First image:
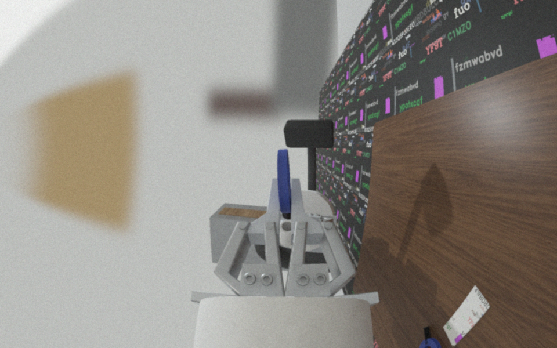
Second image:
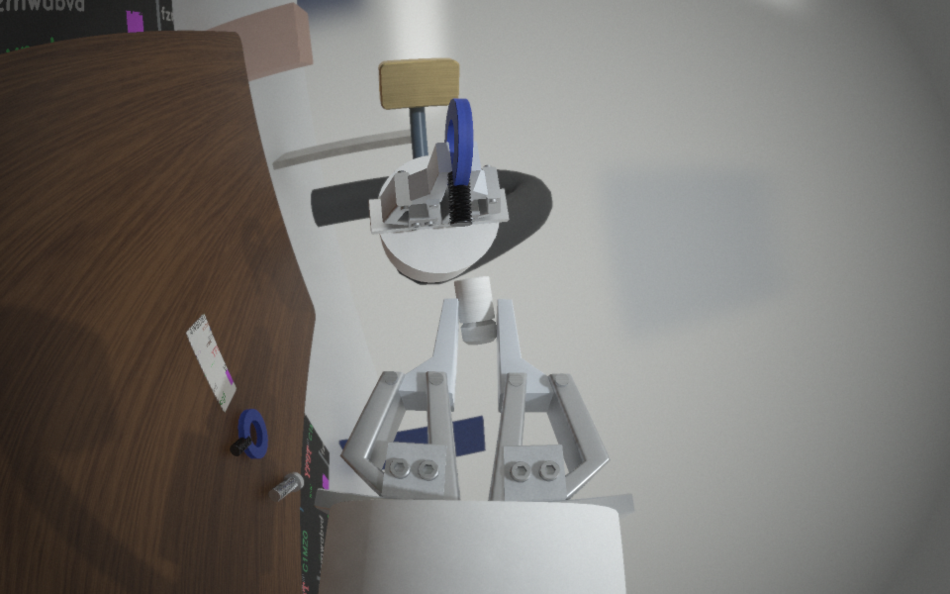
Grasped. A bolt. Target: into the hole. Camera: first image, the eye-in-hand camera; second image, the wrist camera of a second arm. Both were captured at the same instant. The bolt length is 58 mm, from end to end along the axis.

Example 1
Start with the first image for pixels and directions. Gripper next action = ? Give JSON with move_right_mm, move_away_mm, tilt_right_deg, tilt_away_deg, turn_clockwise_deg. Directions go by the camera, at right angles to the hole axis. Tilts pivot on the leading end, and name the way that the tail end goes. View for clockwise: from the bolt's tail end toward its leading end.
{"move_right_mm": -0.1, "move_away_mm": 4.7, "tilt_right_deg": 5, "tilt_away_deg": 0, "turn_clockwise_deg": 0}
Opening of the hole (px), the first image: [287, 226]
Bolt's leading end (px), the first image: [288, 214]
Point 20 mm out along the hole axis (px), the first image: [288, 212]
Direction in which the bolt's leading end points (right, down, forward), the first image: [0.10, 0.74, 0.67]
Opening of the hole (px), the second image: [471, 278]
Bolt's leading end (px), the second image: [461, 224]
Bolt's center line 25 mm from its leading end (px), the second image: [458, 169]
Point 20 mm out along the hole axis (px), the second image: [464, 230]
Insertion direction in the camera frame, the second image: [0.15, 0.99, 0.02]
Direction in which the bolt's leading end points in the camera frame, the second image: [0.06, 1.00, 0.00]
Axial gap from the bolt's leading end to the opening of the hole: 23.2 mm
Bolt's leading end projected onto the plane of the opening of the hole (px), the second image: [469, 279]
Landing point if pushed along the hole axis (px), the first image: [287, 230]
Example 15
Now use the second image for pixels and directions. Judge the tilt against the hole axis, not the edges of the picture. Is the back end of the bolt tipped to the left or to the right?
right
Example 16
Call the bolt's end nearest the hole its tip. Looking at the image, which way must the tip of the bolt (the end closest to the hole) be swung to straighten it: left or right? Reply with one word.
right
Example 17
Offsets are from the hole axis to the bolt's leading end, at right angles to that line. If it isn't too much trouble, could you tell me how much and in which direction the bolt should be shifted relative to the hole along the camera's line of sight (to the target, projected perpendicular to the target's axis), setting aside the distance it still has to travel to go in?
4.6 mm toward the camera
